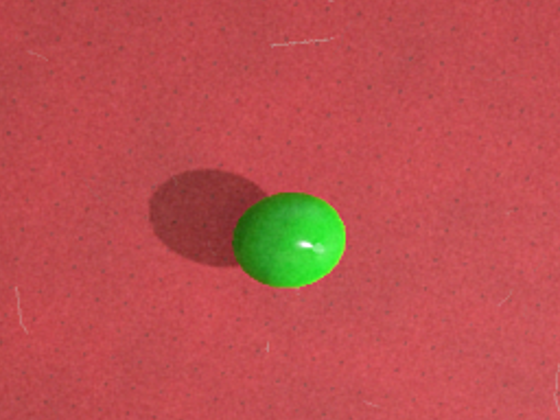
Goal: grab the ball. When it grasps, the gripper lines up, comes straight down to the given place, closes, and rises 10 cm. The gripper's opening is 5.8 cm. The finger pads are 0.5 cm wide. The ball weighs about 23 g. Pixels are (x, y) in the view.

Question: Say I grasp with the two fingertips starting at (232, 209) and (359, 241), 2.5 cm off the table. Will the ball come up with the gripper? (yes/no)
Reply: yes
